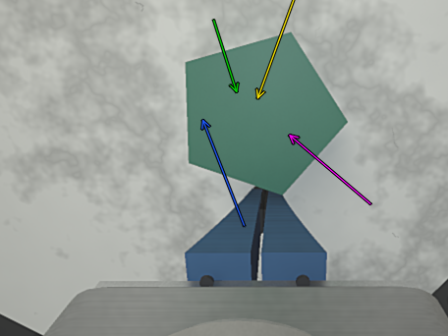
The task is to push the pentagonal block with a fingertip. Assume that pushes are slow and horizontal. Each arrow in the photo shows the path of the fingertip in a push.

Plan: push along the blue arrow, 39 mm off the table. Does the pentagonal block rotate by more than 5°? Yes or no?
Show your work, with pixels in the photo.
The push goes from (244, 225) to (202, 120).
In the photo, it goes mostly up.
The center of mass is at (262, 105). Projected to the push's height, it's at (260, 114).
The push's line passes left of the center of mass.
Pushing up, left of the center of mass, turns it clockwise.
Answer: Yes
